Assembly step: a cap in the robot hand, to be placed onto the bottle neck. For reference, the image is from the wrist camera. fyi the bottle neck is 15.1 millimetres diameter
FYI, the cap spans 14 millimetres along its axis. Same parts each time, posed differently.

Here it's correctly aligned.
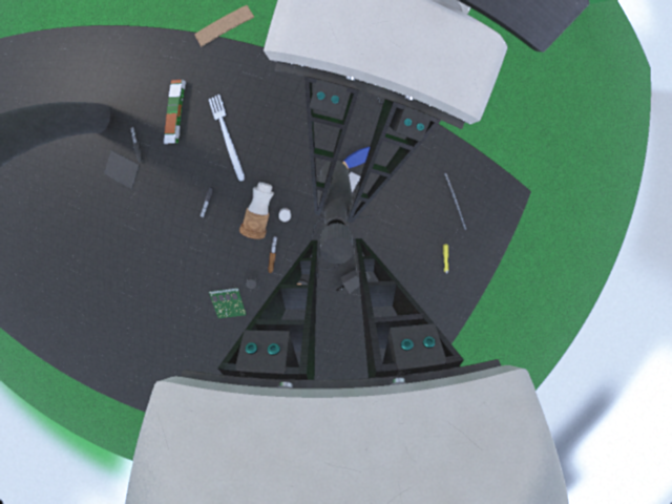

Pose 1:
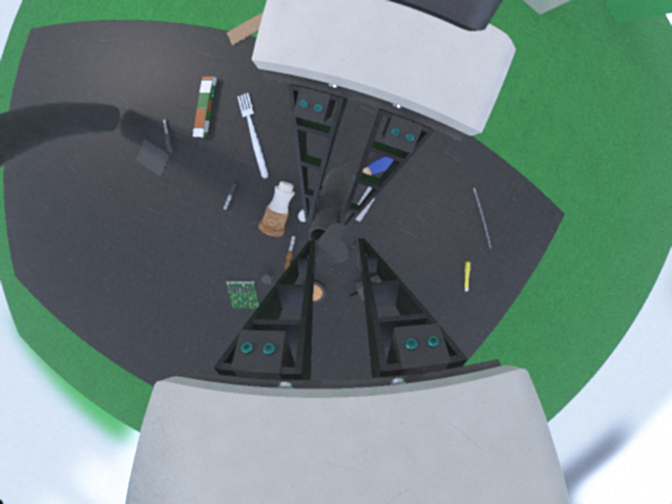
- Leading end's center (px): [341, 237]

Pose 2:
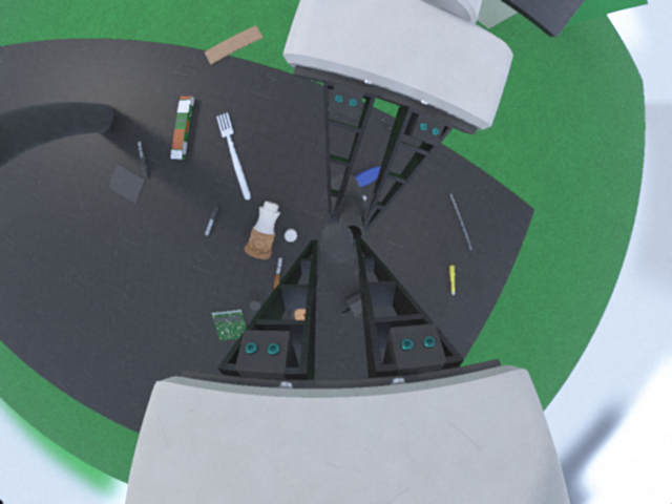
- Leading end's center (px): [336, 237]

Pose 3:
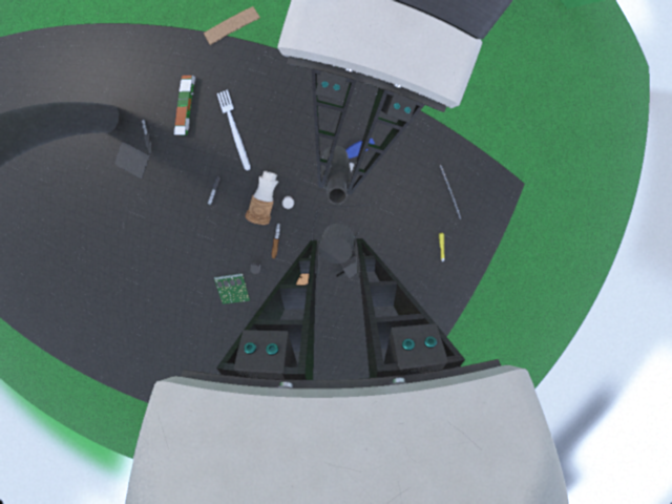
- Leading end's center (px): [338, 237]

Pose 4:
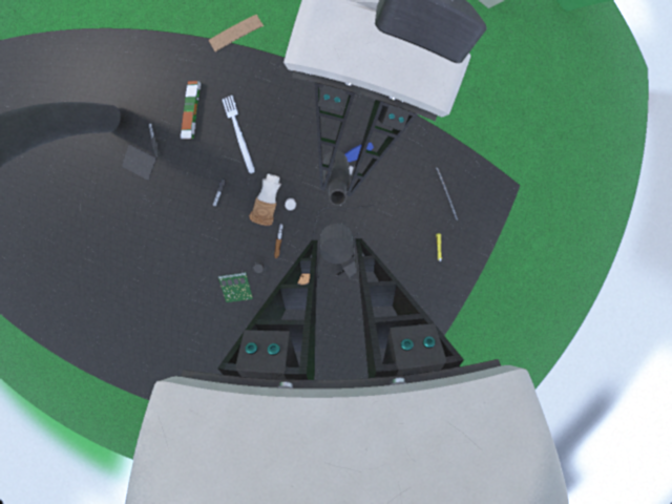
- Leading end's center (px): [336, 236]

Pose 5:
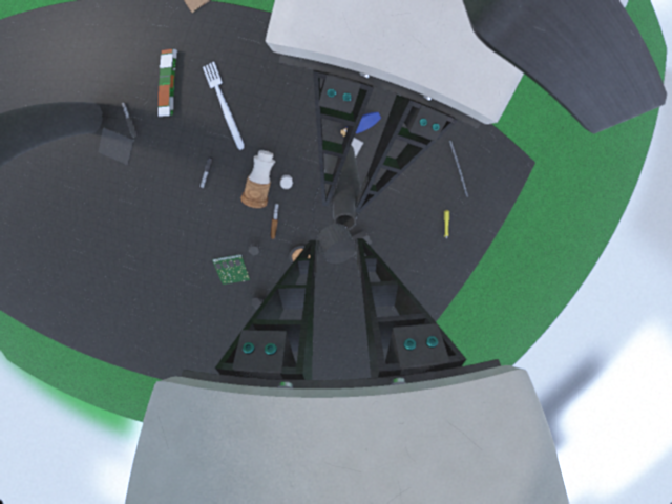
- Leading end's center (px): [332, 236]

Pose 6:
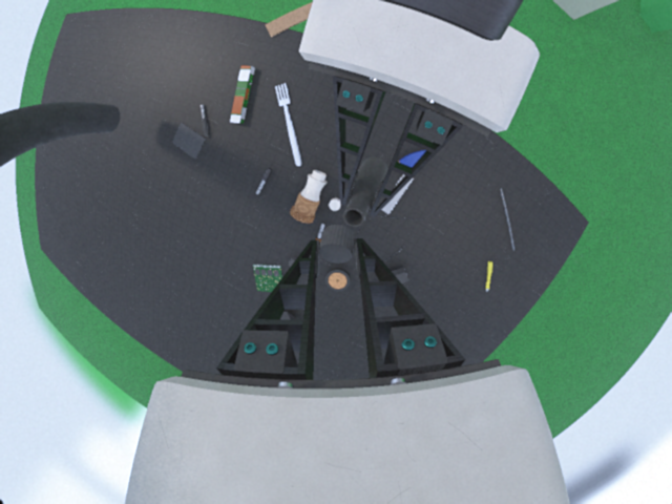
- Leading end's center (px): [338, 235]

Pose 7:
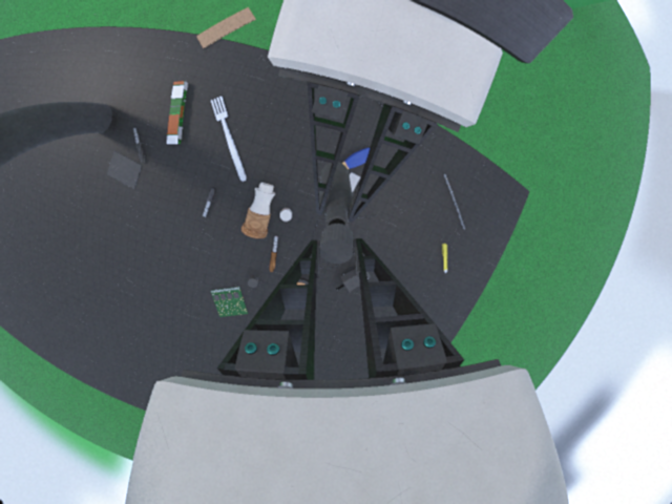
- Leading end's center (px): [337, 236]
